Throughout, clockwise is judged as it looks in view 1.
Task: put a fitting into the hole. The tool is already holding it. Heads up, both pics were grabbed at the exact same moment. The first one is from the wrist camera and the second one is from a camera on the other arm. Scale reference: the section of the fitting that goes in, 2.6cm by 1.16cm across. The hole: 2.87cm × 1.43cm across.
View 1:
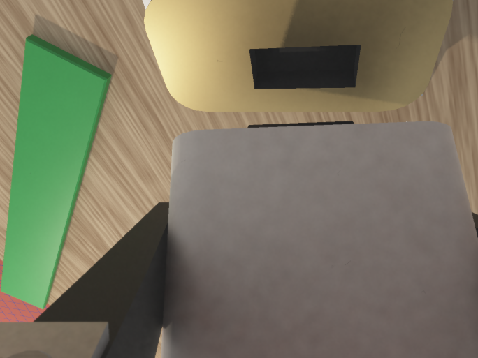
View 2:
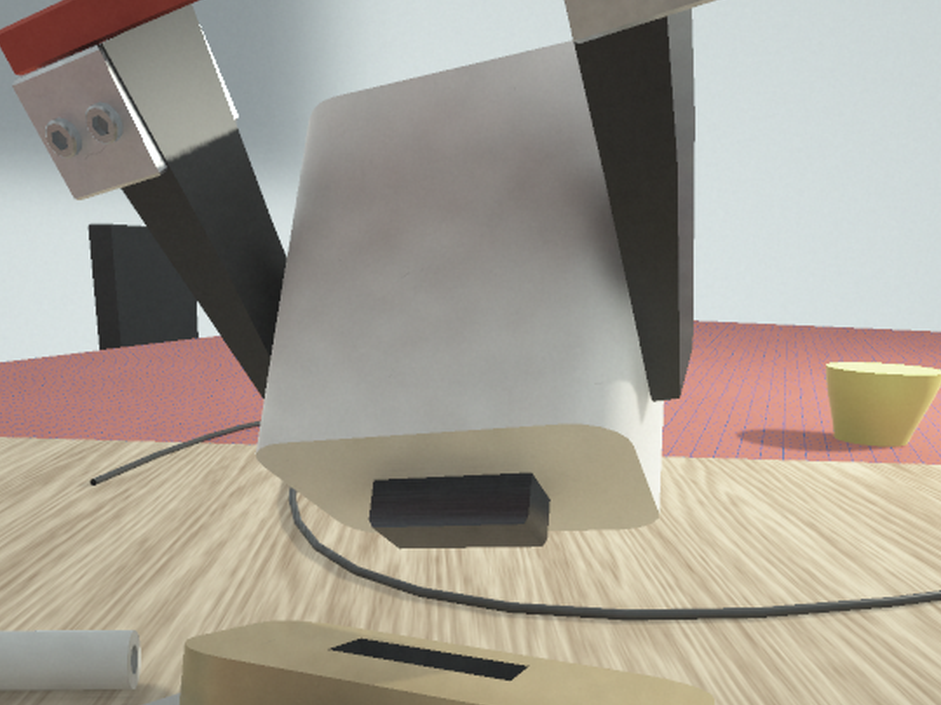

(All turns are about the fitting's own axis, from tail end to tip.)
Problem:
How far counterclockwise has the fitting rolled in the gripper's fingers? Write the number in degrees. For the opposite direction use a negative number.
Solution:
5.3
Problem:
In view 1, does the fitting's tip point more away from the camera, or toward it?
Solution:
Away
